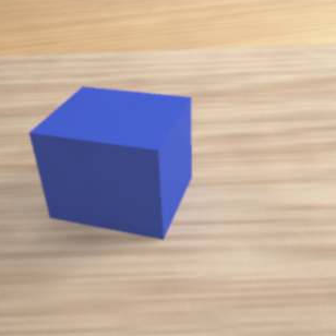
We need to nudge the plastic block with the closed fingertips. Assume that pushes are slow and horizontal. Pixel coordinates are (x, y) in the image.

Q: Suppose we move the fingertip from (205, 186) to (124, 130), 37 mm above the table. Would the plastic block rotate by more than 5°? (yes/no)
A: yes
